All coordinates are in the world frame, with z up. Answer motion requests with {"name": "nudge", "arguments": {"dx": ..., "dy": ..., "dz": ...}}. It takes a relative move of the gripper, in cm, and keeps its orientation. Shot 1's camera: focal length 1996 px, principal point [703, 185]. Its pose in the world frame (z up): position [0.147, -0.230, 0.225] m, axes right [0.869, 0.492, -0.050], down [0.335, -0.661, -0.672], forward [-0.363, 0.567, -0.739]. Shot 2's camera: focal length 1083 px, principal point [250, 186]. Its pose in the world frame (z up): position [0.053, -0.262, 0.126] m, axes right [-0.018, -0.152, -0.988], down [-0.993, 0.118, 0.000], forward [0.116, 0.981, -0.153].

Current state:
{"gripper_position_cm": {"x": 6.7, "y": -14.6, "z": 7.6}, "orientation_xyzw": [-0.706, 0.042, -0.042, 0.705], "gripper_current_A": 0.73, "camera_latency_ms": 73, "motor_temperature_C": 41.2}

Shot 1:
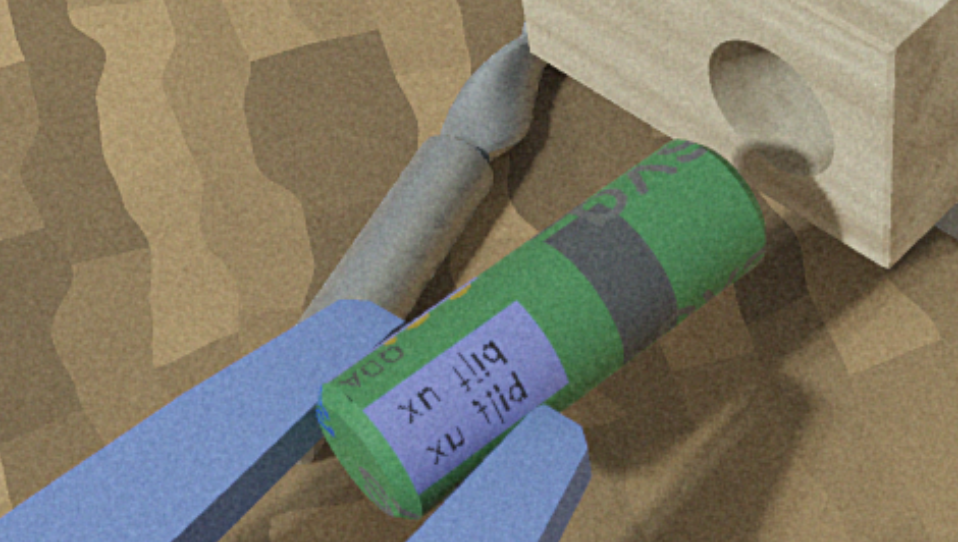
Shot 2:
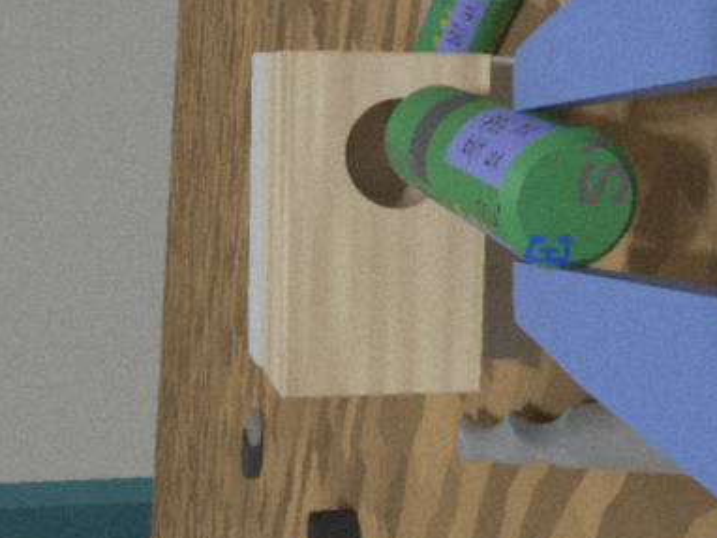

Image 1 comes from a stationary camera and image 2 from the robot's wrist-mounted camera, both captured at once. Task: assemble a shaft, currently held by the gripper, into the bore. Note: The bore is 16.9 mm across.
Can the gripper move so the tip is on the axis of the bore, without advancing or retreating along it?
{"name": "nudge", "arguments": {"dx": -0.3, "dy": 0.1, "dz": 0.2}}
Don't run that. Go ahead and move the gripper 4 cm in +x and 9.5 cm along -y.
{"name": "nudge", "arguments": {"dx": 4.0, "dy": -9.5, "dz": 0.0}}
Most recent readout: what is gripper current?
0.73 A
